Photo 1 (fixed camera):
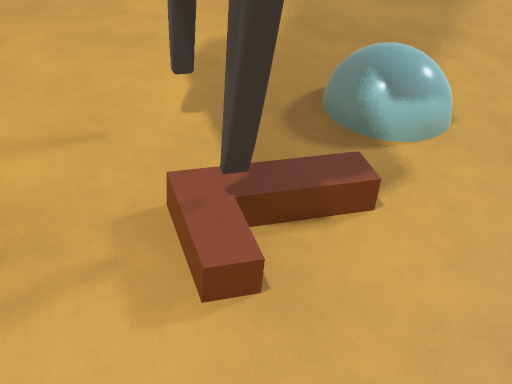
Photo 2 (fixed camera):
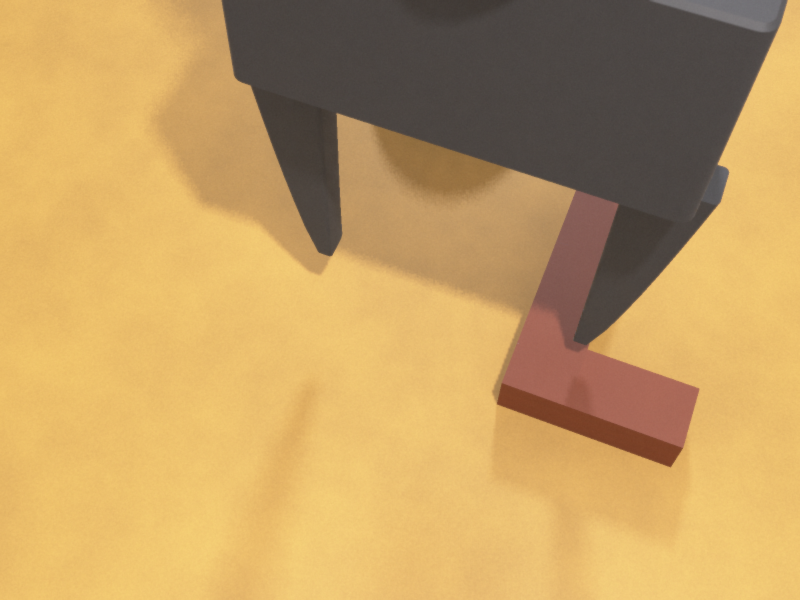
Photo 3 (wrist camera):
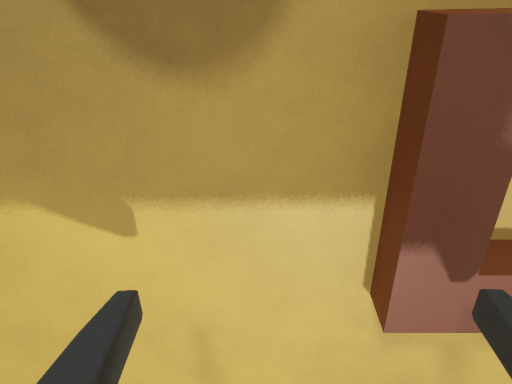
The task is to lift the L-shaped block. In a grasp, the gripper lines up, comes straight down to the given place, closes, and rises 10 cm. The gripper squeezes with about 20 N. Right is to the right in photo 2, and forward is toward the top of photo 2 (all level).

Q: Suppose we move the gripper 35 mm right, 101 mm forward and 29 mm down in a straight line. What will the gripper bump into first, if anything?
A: The L-shaped block
